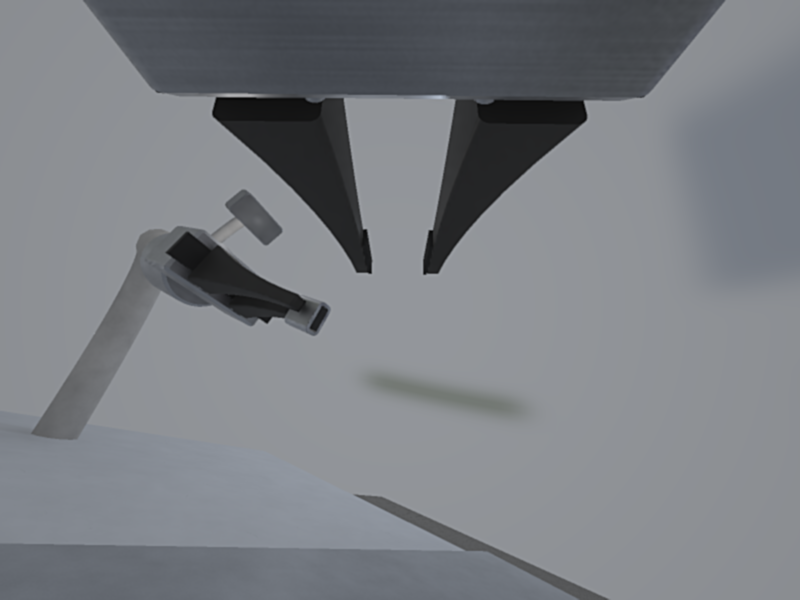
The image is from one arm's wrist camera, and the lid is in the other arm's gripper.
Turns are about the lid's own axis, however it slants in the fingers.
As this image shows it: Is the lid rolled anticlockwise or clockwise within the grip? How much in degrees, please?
6.4 degrees anticlockwise

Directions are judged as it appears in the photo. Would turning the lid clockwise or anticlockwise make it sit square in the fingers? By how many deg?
6.4 degrees clockwise

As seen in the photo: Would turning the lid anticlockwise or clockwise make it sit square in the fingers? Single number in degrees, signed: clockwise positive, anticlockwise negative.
6.4
